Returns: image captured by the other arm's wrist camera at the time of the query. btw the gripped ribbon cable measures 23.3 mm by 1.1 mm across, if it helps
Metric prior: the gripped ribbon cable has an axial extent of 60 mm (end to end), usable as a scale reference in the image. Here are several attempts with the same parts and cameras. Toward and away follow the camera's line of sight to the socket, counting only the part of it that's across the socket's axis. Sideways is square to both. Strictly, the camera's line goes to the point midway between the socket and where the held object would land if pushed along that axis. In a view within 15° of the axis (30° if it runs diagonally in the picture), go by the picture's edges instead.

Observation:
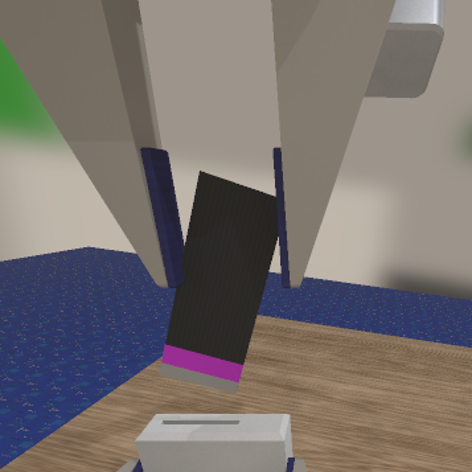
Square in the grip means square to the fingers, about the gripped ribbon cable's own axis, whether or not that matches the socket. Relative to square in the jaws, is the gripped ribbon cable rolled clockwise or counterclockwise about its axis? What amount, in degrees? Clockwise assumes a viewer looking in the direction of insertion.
Counterclockwise, 3 degrees

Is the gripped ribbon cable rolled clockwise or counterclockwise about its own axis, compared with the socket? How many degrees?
Counterclockwise, 2 degrees

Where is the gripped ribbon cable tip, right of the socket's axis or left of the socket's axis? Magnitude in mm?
Right, 2 mm

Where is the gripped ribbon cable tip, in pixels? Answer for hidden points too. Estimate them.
(198, 383)

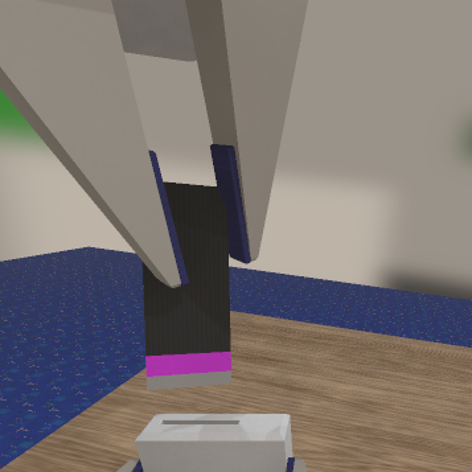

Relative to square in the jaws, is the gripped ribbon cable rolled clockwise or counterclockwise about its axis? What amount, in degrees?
Clockwise, 27 degrees

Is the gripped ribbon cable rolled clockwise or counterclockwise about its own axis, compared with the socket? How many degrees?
Counterclockwise, 19 degrees

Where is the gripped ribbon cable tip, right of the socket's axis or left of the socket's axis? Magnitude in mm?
0 mm

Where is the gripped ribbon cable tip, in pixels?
(191, 386)

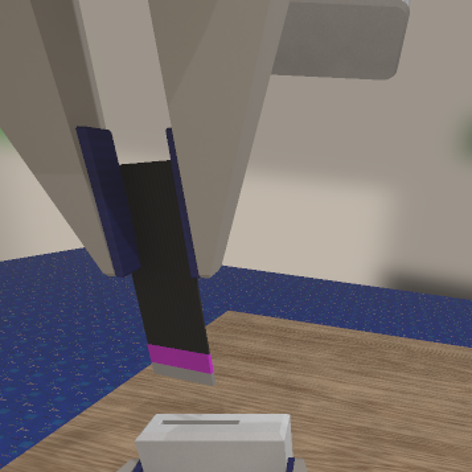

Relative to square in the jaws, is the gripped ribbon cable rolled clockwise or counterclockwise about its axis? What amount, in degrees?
Clockwise, 21 degrees

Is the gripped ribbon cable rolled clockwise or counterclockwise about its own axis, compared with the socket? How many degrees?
Clockwise, 21 degrees

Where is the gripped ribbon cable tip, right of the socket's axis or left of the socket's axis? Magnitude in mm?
Left, 2 mm

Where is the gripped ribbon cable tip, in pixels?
(183, 378)

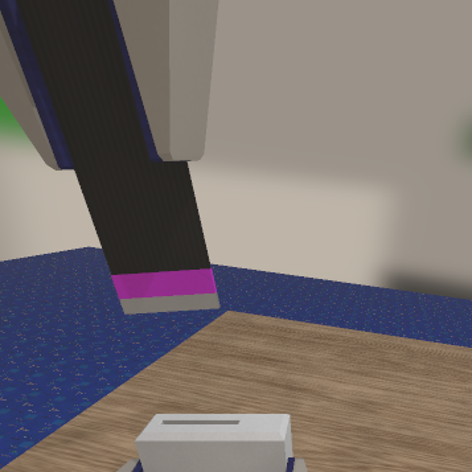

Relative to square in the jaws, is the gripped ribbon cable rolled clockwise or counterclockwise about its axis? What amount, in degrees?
Counterclockwise, 18 degrees

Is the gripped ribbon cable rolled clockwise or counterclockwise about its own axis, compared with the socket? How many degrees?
Counterclockwise, 1 degree

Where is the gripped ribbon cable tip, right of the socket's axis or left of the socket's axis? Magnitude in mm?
Left, 1 mm

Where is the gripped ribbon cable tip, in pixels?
(172, 310)

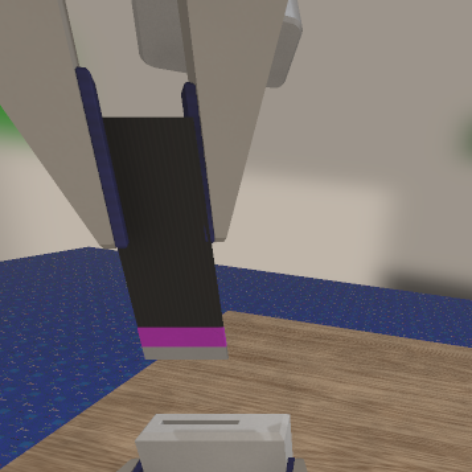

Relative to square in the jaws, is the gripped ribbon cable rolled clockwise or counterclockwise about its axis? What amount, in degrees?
Clockwise, 28 degrees

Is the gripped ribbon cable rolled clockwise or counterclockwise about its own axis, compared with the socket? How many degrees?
0 degrees

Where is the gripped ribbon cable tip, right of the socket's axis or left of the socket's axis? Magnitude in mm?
0 mm

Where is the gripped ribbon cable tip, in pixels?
(187, 358)

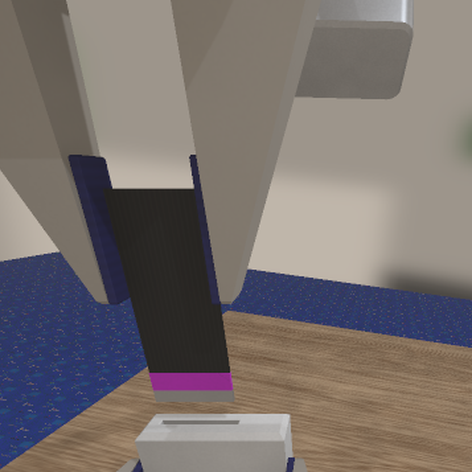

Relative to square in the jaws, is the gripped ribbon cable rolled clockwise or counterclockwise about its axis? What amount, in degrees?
0 degrees

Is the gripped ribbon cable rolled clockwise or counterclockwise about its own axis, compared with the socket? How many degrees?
0 degrees

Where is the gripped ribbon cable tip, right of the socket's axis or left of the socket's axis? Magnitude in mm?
0 mm

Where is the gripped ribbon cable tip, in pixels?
(195, 400)

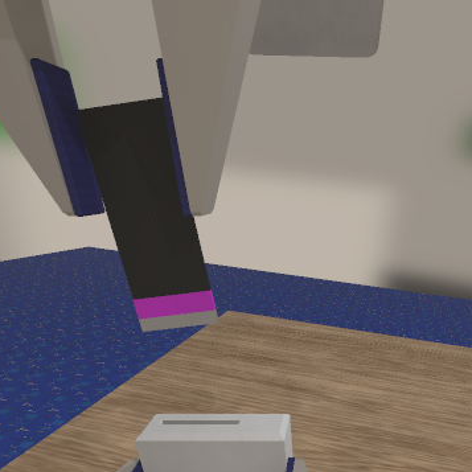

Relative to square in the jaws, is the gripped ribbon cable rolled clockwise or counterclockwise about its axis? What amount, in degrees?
0 degrees

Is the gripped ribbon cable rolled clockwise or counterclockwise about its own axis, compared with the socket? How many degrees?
0 degrees

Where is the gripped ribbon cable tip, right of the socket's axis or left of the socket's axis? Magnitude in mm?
0 mm

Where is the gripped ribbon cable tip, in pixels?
(180, 326)

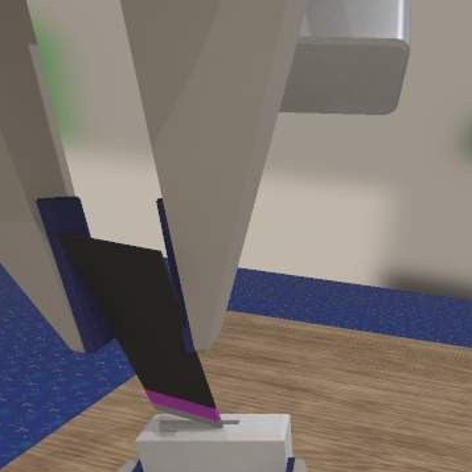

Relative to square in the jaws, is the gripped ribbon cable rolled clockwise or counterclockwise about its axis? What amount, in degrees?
Clockwise, 16 degrees

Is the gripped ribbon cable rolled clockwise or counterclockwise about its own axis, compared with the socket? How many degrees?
Clockwise, 15 degrees

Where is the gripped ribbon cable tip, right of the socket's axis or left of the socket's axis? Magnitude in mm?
Left, 3 mm

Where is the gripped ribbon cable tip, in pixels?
(188, 417)
